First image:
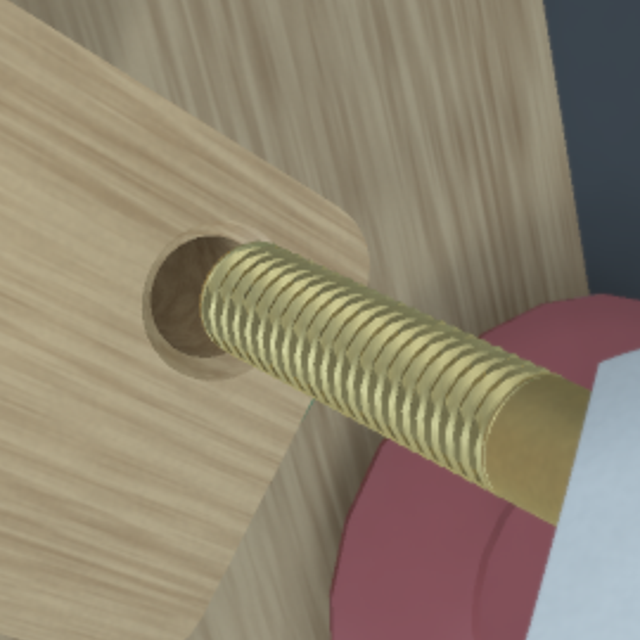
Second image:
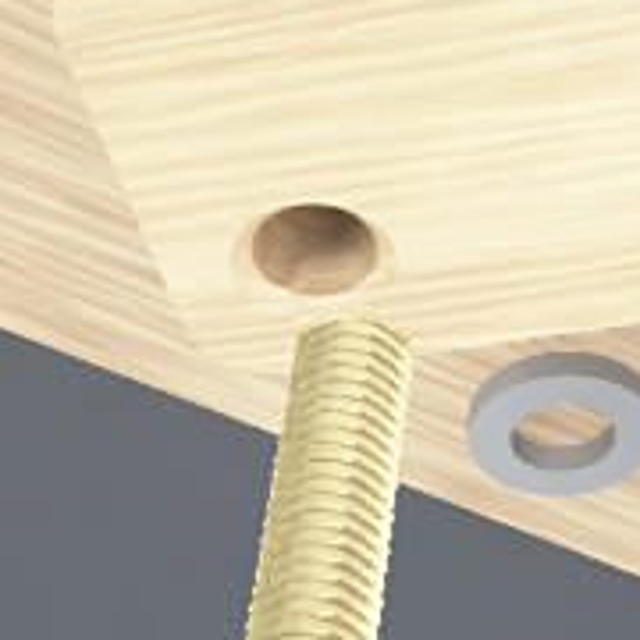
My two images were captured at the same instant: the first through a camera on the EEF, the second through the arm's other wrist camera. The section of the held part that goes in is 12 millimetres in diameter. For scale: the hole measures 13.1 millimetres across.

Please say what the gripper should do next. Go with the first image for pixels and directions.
Tilt the held part's tail end 4 degrees nearer to the camera, pivoting on its tip. Move the held part 2 mm toward the bottom of the picture and 4 mm further from the camera. Then guide it straight in.
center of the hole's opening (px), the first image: (220, 301)
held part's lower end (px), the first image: (250, 298)
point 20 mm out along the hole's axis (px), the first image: (329, 351)
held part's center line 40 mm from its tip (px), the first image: (525, 434)
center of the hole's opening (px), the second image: (313, 265)
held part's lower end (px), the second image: (354, 350)
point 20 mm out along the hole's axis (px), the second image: (304, 418)
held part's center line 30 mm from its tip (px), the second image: (317, 598)
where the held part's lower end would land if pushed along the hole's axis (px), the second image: (358, 268)
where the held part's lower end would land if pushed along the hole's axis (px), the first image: (192, 272)
